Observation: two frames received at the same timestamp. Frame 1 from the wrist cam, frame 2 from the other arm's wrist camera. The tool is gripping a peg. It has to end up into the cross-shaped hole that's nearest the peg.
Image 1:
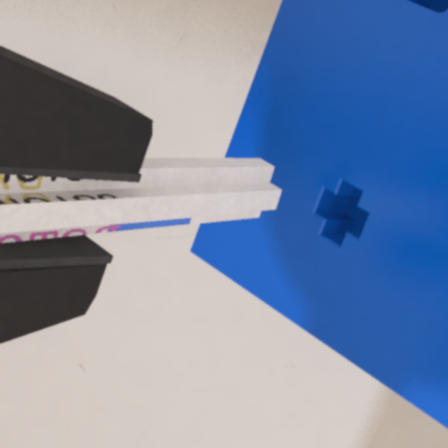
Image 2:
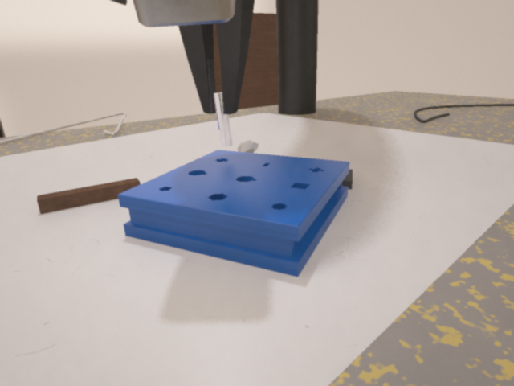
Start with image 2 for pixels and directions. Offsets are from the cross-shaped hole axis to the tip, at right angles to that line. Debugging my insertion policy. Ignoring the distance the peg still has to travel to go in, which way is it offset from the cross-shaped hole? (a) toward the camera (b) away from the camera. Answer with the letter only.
b
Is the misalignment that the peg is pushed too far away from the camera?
Yes
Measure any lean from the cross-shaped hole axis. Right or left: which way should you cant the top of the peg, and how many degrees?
Right, 4 degrees
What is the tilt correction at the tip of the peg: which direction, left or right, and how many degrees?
Left, 4°
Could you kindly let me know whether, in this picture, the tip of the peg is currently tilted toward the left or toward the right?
The tip is tilted toward the right.
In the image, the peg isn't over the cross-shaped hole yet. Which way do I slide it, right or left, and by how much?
Left, 3.9 mm
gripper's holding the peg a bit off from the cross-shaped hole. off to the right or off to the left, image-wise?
to the right
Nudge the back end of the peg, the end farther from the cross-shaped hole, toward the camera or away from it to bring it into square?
Toward the camera
